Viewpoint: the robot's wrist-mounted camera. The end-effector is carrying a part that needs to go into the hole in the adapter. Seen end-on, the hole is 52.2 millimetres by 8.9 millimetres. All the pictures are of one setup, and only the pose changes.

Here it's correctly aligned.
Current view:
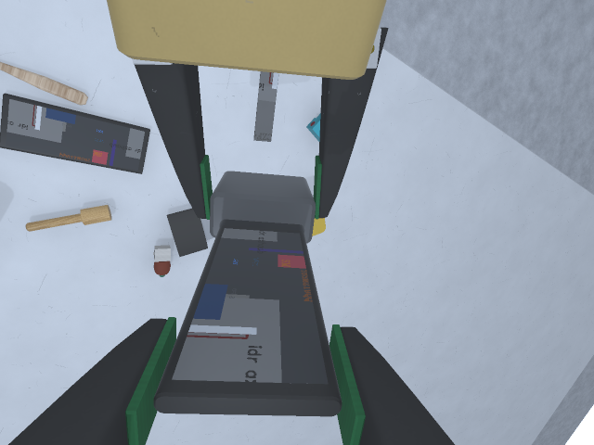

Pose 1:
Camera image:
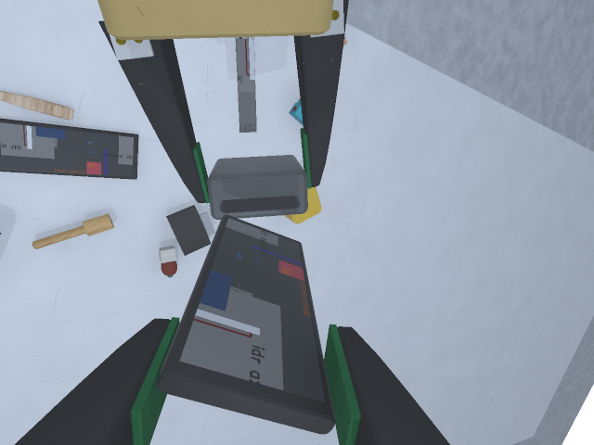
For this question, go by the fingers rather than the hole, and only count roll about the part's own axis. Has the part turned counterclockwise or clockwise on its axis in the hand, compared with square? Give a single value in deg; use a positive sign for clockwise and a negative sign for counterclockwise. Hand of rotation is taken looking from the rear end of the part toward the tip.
17.9

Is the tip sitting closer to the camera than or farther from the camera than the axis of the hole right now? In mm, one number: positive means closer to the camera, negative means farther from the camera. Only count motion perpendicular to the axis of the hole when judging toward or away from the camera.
-10.4

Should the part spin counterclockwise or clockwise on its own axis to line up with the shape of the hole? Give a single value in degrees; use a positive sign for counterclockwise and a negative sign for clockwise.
25.4

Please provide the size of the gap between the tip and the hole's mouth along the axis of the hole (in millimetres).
24.5

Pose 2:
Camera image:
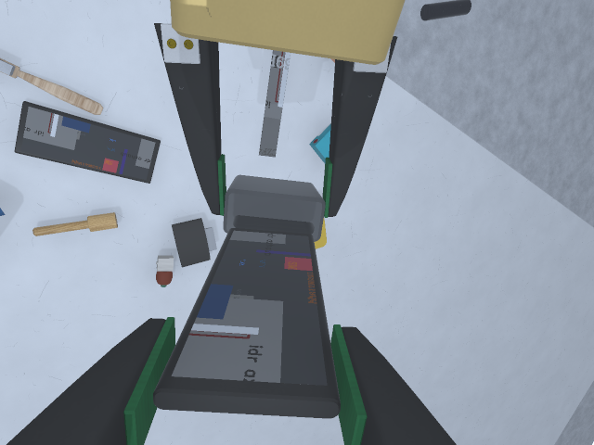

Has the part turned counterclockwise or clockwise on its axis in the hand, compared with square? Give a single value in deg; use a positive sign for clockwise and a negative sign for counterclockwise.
-0.5

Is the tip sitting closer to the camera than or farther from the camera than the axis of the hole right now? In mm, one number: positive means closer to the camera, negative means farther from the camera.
-1.8

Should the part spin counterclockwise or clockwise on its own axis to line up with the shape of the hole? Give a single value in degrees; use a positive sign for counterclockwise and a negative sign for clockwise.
-2.0

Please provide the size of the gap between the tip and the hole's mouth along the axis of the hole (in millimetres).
16.3

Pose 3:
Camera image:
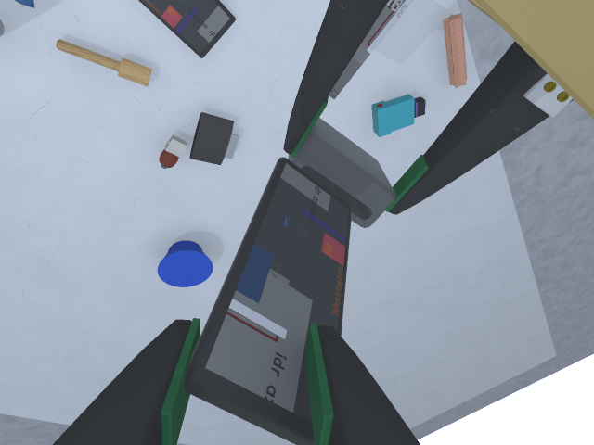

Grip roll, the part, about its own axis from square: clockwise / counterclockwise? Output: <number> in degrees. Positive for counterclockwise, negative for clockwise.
-29.6

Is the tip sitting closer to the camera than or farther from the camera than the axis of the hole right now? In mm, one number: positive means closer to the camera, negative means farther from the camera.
10.9

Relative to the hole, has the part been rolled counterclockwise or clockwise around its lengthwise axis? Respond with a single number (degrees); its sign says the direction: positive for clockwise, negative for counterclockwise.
2.3

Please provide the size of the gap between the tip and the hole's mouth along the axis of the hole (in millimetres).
11.0

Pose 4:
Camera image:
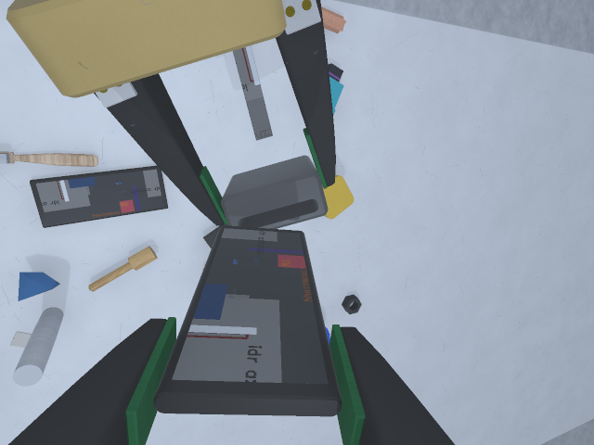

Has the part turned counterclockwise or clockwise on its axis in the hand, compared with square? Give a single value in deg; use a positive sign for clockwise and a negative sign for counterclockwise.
0.0

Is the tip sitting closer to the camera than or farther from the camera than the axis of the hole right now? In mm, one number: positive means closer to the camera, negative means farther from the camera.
-6.4

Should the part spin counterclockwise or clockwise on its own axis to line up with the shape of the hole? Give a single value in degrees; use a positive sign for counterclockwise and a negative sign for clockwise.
20.8

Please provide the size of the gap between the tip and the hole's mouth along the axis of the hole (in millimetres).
14.7
